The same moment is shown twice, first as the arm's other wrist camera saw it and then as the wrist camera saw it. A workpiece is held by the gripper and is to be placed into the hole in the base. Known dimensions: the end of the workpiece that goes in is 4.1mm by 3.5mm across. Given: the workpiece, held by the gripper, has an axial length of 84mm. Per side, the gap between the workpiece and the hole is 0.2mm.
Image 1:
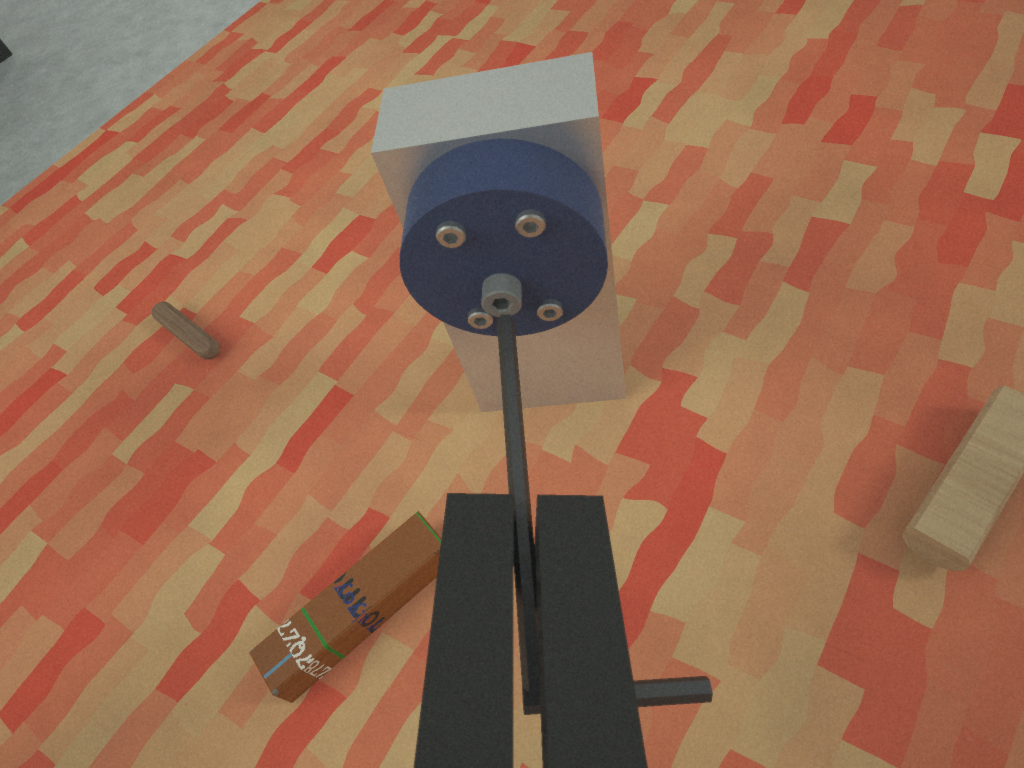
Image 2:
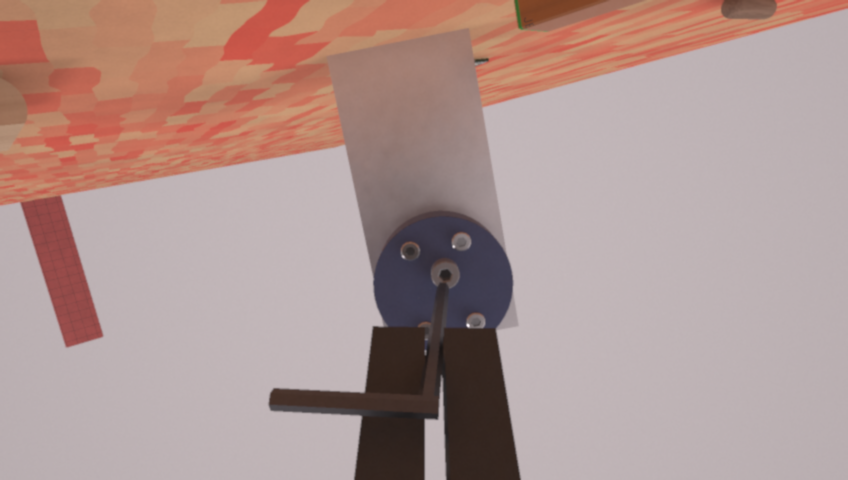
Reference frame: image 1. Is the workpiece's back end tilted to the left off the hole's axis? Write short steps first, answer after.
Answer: Leading end at [505, 318]
50 mm back along its center line: [521, 518]
If it were straight, that would be at [501, 520]
The difference has a component of 19.6 px to the right
At about 5.25 px/mm, that's 19.6 / 5.25 = 3.7 mm
Its back end leans asin(3.7 / 50) = 4° that way, so its leading end points to the left
=> no
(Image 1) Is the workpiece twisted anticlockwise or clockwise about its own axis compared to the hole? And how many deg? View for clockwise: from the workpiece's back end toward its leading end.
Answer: 12 degrees clockwise
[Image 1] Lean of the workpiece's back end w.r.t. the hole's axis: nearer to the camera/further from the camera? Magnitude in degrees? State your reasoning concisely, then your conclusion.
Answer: If it were straight, the workpiece would be seen about 50° from end-on
It's seen about 49° from end-on
Its back end leans 50 - 49 = 1° nearer to the camera, so its leading end points further from the camera
=> 1 degree nearer
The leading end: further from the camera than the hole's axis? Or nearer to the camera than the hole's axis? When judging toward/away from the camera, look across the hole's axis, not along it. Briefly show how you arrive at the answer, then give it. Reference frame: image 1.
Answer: Image 1: leading end at [505, 318], hole at [501, 305]
Image 2: leading end at [443, 287], hole at [445, 275]
Let g be the gap along the axis, d the offset away from image 1's camera, and s the offset to the right in image 1
s ≈ 1.0 mm
In image 1 it looks 3.1 mm out along the axis: 0.75 g + 0.66 d = 3.1
In image 2 it looks 3.7 mm out along the axis: 0.23 g - 0.95 d - 0.22 s = 3.7
Solving: g = 6.4 mm, d = -2.6 mm
=> nearer
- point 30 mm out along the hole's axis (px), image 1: [498, 410]
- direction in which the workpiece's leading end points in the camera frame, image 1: [-0.07, -0.81, 0.58]
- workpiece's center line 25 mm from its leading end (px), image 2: [440, 310]
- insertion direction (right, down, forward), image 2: [-0.01, -0.17, 0.99]
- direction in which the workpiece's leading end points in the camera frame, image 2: [0.07, -0.18, 0.98]
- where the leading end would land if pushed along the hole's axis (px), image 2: [442, 282]
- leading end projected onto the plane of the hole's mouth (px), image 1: [505, 298]
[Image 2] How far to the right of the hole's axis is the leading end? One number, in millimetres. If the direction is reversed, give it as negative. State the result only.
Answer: -1.1
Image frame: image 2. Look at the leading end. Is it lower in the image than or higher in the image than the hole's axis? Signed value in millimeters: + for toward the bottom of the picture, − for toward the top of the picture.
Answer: 2.6
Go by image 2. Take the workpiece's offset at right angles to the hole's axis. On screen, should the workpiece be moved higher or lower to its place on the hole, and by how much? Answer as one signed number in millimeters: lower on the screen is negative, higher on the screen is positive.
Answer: +2.6 mm
